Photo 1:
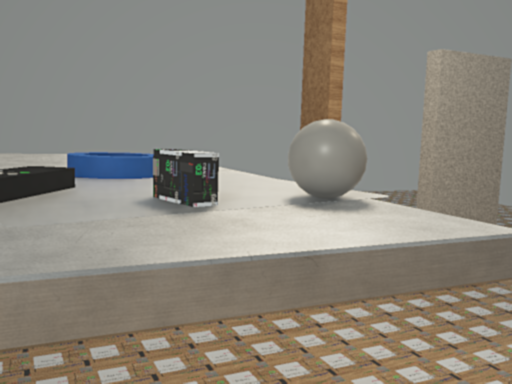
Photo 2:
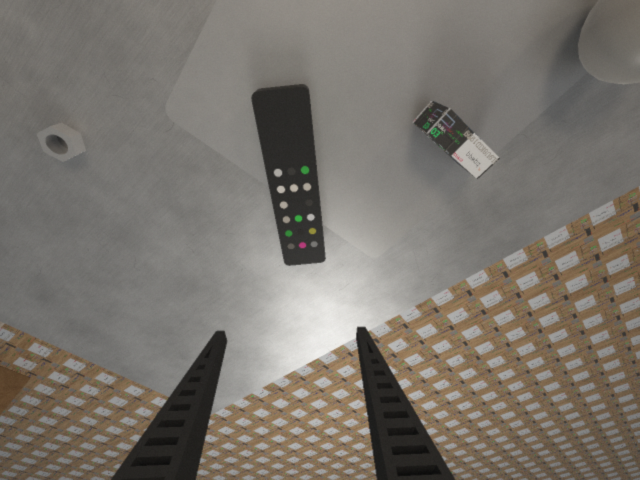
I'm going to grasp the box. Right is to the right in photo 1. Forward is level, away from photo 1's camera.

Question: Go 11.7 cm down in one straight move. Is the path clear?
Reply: Yes.
